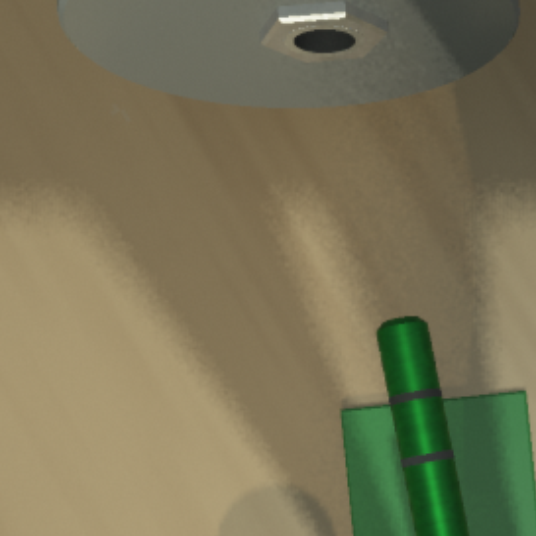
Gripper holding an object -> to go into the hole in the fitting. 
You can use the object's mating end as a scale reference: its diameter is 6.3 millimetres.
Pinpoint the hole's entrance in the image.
(324, 41)
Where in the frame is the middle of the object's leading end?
(400, 320)
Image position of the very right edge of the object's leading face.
(418, 317)
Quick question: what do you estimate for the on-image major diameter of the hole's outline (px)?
62 px
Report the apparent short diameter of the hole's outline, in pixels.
24 px
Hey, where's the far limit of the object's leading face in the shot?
(400, 323)
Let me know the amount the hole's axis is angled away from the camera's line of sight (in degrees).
69°
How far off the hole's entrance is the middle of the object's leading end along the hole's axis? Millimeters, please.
30.9 mm
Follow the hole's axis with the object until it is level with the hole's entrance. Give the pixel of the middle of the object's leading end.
(378, 64)
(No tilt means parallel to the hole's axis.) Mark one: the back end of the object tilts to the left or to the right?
right
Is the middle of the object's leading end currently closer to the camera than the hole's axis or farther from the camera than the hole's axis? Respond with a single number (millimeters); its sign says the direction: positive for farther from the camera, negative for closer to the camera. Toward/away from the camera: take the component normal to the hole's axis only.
7.4
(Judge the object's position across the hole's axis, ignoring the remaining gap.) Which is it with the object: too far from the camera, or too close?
Too far from the camera, 7.4 mm.
